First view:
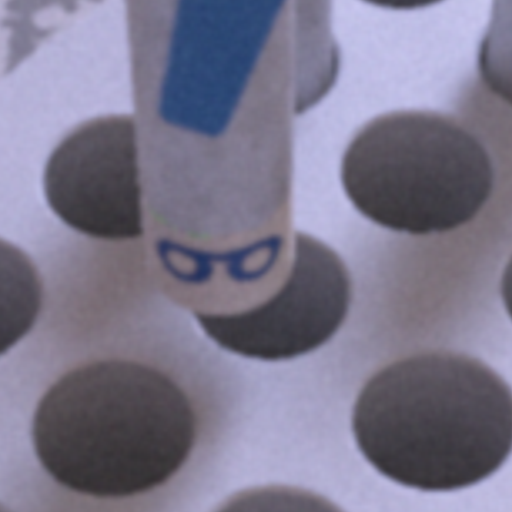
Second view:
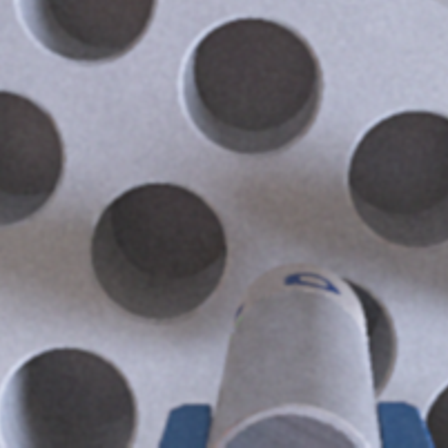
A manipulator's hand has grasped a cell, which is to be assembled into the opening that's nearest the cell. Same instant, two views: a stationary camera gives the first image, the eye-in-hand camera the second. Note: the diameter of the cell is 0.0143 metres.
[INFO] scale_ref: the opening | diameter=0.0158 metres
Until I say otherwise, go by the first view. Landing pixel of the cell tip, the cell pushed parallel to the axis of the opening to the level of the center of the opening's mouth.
(221, 307)
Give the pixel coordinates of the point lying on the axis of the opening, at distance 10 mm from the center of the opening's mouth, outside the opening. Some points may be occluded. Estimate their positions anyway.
(269, 231)
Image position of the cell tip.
(219, 256)
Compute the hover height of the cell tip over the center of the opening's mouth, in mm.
8.3 mm
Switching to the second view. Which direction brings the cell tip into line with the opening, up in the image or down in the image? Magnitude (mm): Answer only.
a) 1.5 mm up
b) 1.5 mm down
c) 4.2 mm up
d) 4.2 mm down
d
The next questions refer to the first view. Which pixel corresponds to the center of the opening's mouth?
(269, 293)
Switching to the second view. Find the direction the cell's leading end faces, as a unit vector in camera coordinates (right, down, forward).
[0.05, 0.01, 1.00]
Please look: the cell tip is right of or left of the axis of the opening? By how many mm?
left, 3.0 mm
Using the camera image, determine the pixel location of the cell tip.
(298, 327)
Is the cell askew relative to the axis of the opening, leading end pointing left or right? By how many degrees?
right, 1°
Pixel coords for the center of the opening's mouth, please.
(324, 345)
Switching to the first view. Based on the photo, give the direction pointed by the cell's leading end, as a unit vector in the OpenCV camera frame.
[0.04, 0.57, 0.82]
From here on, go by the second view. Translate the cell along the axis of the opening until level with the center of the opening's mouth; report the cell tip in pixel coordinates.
(298, 308)
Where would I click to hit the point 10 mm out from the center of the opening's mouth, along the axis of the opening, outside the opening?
(326, 371)
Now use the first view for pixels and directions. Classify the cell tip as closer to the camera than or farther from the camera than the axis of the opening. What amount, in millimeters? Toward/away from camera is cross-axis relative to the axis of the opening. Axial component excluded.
closer, 1.7 mm
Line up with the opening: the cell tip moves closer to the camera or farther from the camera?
farther
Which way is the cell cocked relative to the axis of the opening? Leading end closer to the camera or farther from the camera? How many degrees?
farther, 1°
